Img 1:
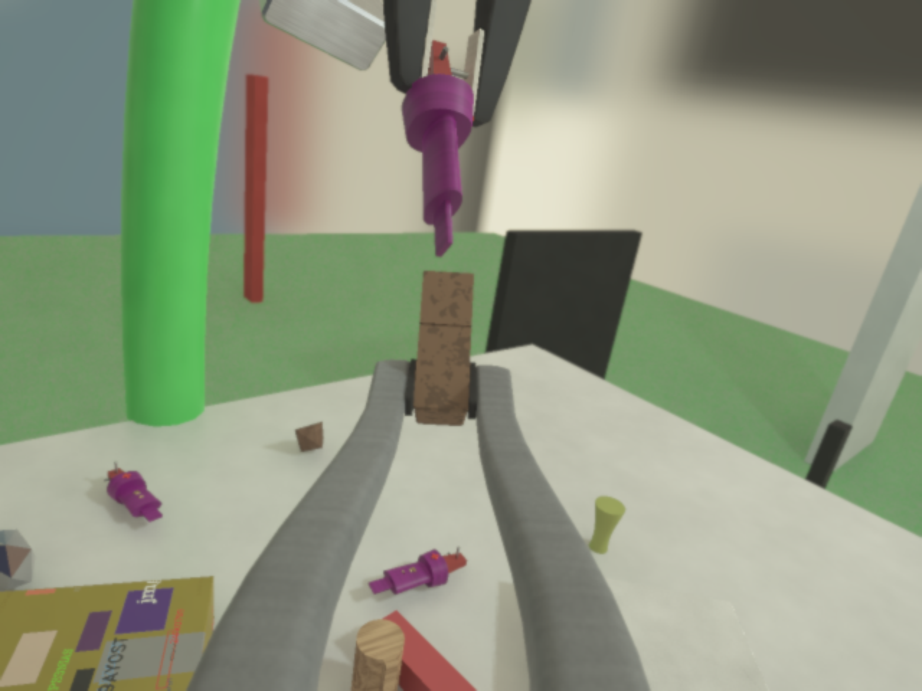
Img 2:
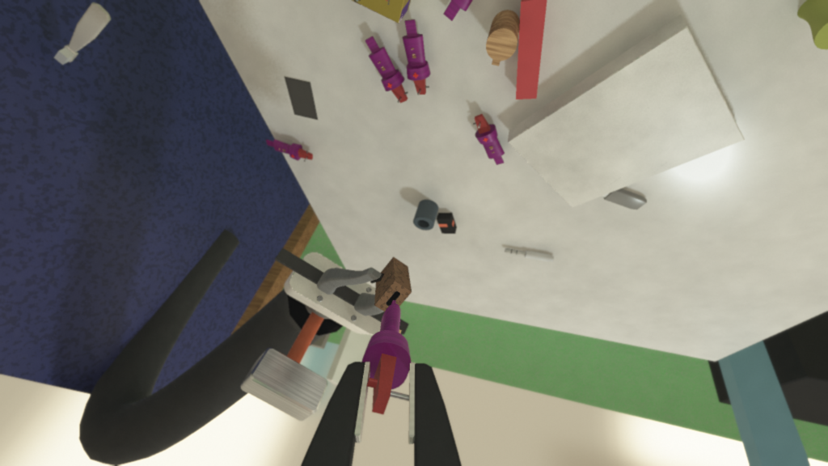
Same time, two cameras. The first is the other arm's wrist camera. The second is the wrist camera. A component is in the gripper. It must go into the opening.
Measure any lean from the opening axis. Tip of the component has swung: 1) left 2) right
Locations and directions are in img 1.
2
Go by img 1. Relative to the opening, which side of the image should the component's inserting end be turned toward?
Left
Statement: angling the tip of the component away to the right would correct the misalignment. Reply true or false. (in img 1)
false
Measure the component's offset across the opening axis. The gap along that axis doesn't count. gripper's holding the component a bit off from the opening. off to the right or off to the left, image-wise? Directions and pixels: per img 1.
to the left
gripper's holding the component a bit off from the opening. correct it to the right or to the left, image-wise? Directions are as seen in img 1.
to the right
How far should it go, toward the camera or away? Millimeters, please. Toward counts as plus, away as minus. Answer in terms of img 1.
+0.9 mm
